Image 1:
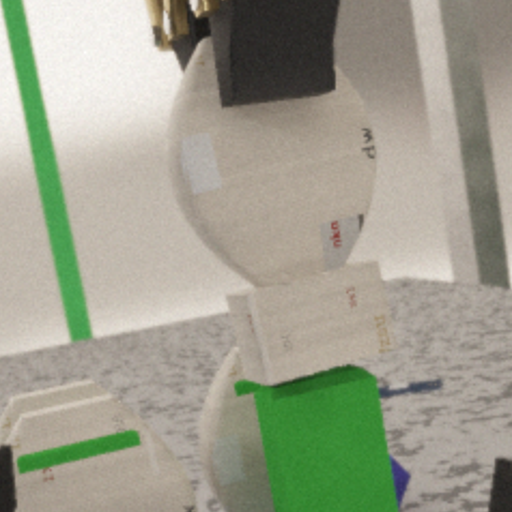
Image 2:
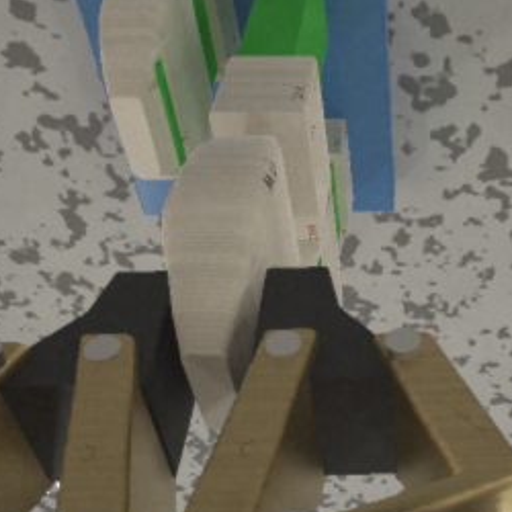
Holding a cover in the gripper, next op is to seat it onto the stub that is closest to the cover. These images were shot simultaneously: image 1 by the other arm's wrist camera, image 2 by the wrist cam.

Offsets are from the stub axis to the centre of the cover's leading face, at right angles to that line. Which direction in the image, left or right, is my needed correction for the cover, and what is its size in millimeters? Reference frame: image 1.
Left, 2.1 mm

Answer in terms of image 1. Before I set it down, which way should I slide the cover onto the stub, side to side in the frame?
Left

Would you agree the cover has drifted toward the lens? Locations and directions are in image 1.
Yes

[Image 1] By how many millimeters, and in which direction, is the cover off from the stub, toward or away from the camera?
2.3 mm toward the camera

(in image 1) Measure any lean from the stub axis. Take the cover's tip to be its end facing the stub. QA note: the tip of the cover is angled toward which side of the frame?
Right
